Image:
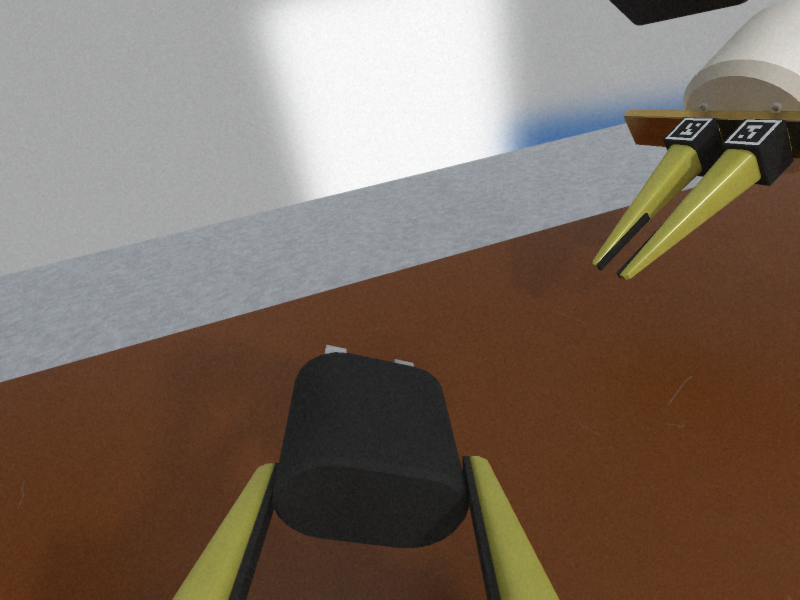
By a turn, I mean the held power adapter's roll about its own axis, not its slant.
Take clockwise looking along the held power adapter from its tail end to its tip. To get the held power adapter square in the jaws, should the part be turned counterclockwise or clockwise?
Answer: Counterclockwise
